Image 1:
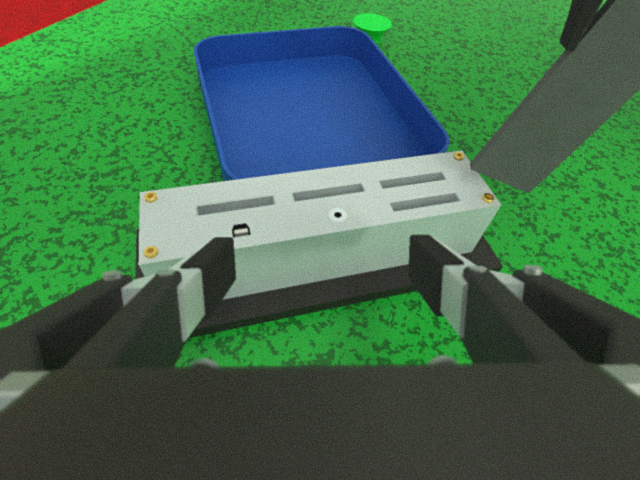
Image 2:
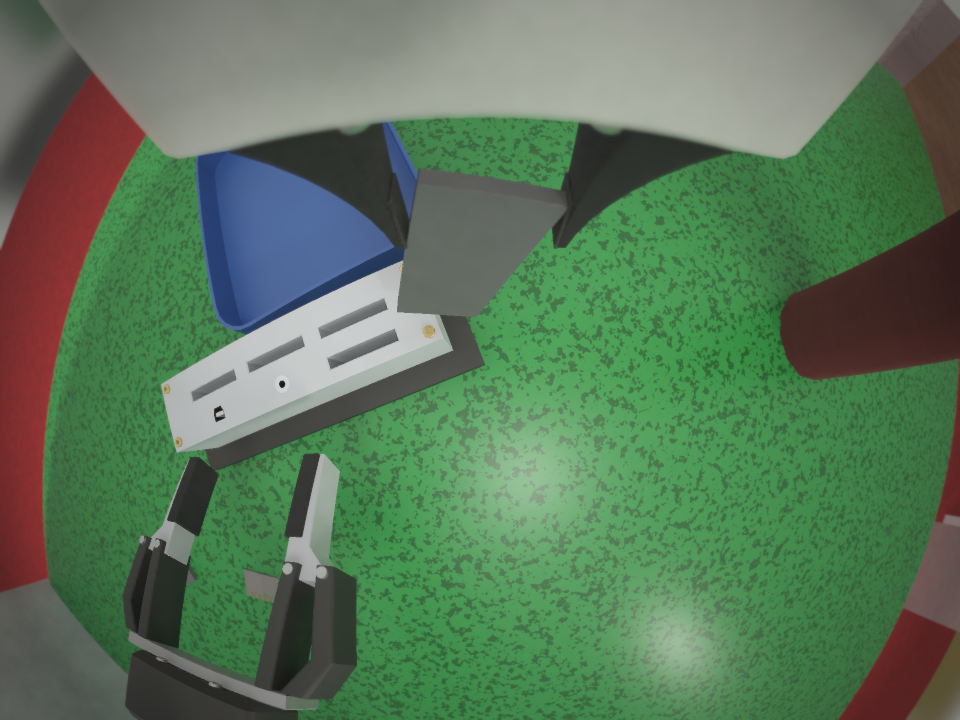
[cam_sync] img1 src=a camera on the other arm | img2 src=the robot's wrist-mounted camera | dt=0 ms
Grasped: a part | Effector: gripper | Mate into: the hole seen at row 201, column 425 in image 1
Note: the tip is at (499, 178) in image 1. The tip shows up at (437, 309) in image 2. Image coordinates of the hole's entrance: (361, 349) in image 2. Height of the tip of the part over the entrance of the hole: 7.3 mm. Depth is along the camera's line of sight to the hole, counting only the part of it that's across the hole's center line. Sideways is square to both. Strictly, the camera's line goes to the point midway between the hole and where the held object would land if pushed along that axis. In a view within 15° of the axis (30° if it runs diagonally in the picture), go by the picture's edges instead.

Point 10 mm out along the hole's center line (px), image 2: (354, 346)
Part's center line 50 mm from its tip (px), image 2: (457, 266)
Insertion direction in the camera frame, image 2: [0.04, 0.12, 0.99]
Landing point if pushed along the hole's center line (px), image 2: (439, 313)
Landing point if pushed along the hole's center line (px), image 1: (493, 188)

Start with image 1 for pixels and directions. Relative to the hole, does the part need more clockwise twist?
No.

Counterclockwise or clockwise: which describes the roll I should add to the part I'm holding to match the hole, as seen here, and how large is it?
Counterclockwise, 22°.

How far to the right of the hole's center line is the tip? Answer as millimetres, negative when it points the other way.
30

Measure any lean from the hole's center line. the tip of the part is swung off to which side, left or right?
left

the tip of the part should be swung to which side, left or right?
right

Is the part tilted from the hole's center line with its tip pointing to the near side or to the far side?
Near side

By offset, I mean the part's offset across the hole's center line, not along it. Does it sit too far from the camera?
Yes.
